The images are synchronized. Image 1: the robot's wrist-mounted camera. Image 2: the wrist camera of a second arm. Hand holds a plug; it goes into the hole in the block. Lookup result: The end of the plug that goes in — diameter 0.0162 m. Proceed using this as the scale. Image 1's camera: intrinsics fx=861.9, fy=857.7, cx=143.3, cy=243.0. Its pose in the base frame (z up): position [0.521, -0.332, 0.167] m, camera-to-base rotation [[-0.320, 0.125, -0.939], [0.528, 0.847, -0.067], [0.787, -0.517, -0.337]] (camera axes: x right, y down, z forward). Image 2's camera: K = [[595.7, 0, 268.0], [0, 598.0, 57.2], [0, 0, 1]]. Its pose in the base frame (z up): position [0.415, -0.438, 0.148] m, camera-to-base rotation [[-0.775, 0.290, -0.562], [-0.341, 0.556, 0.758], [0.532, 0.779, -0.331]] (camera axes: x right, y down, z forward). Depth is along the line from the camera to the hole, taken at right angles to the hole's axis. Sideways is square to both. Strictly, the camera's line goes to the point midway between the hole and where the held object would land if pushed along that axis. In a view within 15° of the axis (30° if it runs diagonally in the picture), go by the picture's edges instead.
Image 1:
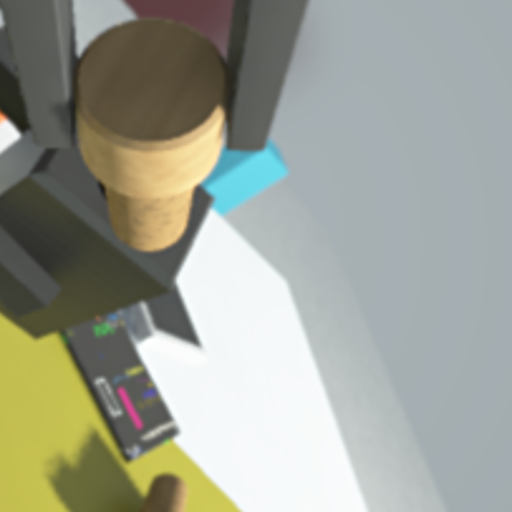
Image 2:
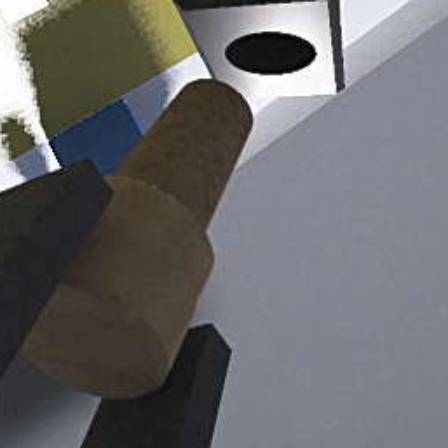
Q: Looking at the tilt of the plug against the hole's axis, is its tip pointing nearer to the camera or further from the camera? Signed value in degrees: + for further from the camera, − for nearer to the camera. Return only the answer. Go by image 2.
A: 30
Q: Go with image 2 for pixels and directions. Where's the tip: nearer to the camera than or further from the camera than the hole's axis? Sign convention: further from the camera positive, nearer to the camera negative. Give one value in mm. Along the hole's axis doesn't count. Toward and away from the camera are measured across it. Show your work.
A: Image 2: tip at (214, 113), hole at (270, 54)
Image 1: tip at (148, 214), hole at (131, 180)
Let g be the gap along the axis, d the offset away from image 2's camera, and s the offset to the right in image 2
s ≈ -10.0 mm
In image 2 it looks 10.7 mm out along the axis: 0.88 g + 0.48 d + 0.02 s = 10.7
In image 1 it looks 7.3 mm across the axis (down is positive): 0.97 d - 0.25 s = 7.3
Solving: g = 9.7 mm, d = 4.9 mm
Final answer: 4.9
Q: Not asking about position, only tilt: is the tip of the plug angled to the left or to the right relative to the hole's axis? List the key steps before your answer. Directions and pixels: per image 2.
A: Tip at (214, 113)
30 mm back along its center line: (139, 236)
If it were straight, that would be at (204, 290)
The difference has a component of 59.1 px to the left
At about 6.77 px/mm, that's 59.1 / 6.77 = 8.7 mm
Its back end leans asin(8.7 / 30) = 17° that way, so its tip points to the right
Final answer: Right
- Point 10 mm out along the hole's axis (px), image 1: (159, 164)
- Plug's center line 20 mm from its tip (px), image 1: (149, 166)
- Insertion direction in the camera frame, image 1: [-0.56, 0.25, 0.79]
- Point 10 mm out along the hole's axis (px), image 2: (270, 105)
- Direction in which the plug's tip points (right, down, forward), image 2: [0.27, -0.49, 0.83]
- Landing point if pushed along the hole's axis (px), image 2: (216, 66)
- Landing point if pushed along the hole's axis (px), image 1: (121, 228)
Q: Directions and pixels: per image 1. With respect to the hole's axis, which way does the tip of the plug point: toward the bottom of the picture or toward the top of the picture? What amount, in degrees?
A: 23° down
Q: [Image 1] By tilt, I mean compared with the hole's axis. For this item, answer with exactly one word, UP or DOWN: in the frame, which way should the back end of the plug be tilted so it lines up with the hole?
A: DOWN
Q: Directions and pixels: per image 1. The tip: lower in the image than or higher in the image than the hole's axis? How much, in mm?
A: 7.6 mm lower
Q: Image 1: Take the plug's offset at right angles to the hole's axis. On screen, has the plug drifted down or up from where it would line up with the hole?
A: Down
